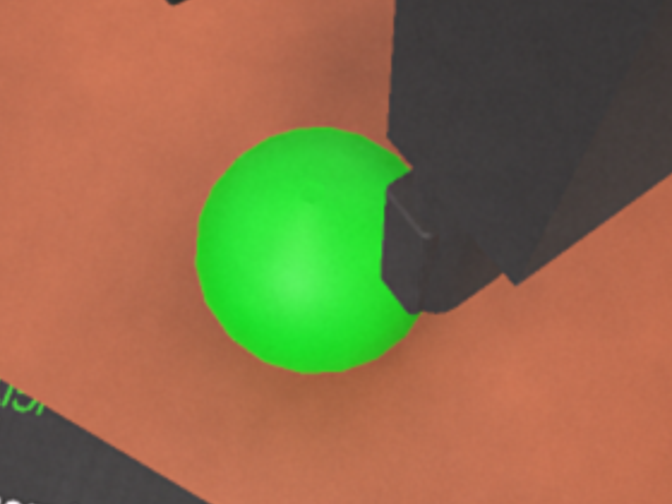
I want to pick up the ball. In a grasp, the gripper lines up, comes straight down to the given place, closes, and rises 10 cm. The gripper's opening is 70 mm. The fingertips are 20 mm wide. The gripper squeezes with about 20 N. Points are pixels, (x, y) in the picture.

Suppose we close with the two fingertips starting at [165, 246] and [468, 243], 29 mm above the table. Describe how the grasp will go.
It's held firmly, and lifts cleanly.
